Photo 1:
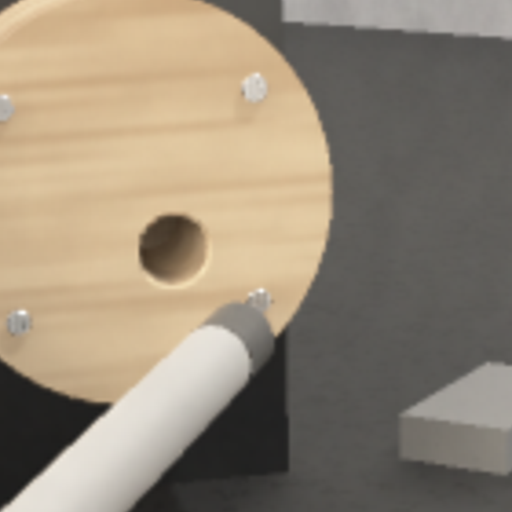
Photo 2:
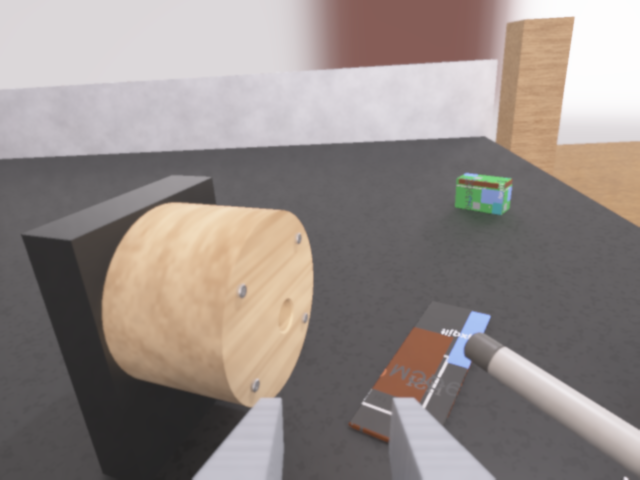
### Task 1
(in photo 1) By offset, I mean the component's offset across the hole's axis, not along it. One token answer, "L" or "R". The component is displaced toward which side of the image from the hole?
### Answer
L
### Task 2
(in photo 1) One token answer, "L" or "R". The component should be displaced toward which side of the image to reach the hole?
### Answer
R
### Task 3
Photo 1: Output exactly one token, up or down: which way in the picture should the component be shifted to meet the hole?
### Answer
down
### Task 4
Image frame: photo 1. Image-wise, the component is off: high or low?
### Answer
High
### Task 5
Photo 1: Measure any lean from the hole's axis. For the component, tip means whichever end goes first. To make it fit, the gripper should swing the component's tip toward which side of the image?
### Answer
Left
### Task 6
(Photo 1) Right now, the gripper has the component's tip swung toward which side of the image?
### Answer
Right
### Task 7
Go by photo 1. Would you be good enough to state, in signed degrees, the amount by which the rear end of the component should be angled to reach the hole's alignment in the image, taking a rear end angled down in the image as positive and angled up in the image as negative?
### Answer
-9°
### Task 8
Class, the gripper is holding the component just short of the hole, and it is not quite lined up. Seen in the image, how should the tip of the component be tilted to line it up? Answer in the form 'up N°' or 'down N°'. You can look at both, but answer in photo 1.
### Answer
down 9°
